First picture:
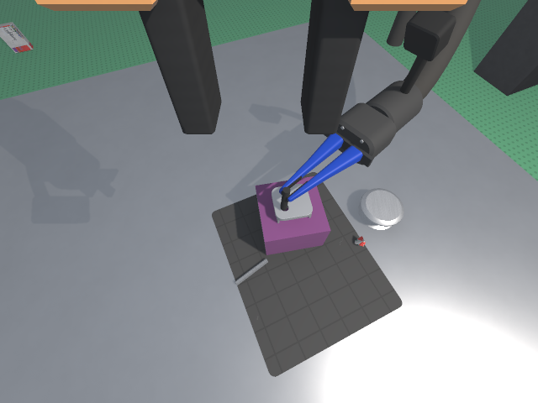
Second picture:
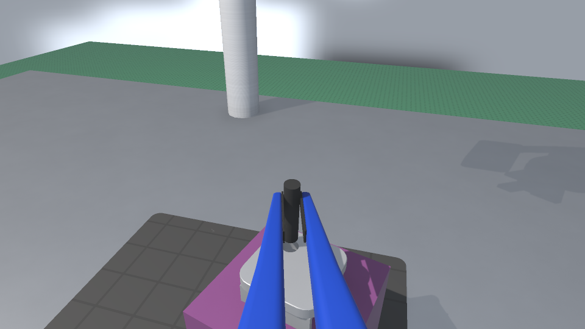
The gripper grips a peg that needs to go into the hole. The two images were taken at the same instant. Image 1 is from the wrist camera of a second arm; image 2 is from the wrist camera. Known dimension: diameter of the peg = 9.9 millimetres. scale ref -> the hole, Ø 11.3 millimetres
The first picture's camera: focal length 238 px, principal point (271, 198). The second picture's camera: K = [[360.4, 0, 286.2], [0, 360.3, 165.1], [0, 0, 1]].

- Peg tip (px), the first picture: (283, 207)
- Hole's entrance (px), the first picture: (285, 207)
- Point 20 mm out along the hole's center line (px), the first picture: (285, 201)
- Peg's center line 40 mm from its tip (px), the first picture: (286, 191)
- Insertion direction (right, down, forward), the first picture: [0.02, 0.48, 0.88]
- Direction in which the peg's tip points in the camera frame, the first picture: [-0.05, 0.53, 0.84]
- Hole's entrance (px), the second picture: (290, 246)
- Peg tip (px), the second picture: (290, 237)
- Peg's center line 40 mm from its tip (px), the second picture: (291, 190)
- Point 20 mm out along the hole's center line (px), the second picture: (290, 222)
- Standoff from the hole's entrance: 4.9 mm
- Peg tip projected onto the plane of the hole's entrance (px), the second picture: (290, 243)
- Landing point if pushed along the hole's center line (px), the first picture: (283, 208)
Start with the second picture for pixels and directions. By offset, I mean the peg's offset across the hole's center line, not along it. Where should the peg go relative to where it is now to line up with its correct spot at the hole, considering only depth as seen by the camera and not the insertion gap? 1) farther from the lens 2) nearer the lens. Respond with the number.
2
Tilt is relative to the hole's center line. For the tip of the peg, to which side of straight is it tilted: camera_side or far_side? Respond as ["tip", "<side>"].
["tip", "far_side"]
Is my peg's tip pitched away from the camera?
Yes.
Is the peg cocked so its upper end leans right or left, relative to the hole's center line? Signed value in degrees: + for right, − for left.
1
